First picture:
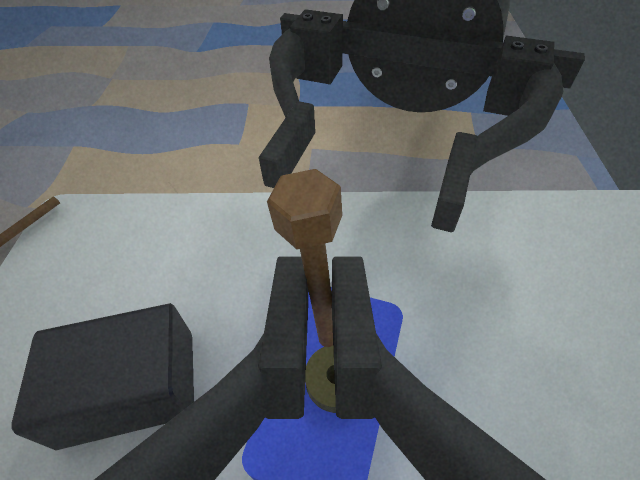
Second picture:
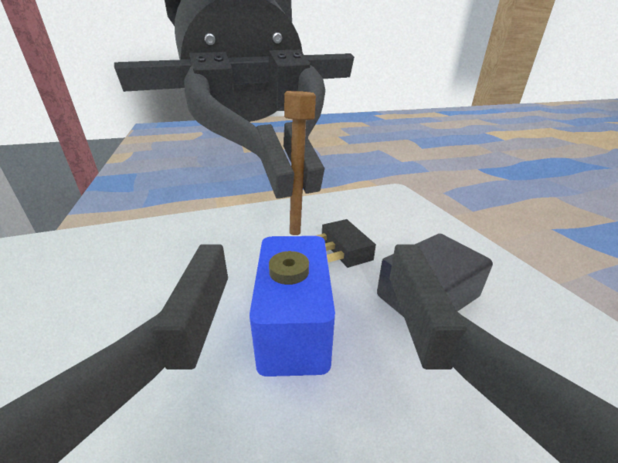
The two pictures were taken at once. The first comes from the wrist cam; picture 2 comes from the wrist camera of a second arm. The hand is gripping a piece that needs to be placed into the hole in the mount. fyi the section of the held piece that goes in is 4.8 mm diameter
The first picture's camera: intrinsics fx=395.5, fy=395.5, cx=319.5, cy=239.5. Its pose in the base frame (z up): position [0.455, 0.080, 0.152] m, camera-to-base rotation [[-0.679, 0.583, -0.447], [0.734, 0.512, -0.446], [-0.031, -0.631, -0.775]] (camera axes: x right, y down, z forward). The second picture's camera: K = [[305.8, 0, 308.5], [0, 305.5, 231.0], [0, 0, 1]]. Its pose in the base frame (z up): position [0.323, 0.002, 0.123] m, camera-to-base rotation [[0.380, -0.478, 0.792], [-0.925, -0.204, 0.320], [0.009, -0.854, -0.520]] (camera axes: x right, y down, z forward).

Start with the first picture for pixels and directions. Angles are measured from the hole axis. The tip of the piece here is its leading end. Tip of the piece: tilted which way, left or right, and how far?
3° to the right
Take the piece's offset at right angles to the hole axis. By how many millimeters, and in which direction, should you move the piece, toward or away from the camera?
3.0 mm toward the camera
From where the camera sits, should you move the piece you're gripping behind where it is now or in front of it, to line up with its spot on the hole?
In front
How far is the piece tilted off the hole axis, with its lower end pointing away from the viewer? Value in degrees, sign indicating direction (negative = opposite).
1
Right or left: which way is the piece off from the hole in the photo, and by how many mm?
Left, 2.2 mm
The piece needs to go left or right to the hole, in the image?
Right
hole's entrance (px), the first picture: (336, 374)
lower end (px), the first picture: (327, 338)
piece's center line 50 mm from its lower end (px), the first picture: (306, 208)
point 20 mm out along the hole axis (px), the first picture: (336, 344)
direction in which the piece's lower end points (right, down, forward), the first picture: [0.09, 0.62, 0.78]
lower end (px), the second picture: (295, 232)
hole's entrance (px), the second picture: (288, 262)
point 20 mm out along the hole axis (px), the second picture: (287, 224)
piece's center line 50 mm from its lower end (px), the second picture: (299, 105)
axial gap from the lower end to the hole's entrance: 17.3 mm
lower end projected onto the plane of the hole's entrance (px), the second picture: (295, 265)
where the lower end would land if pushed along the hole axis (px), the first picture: (328, 364)
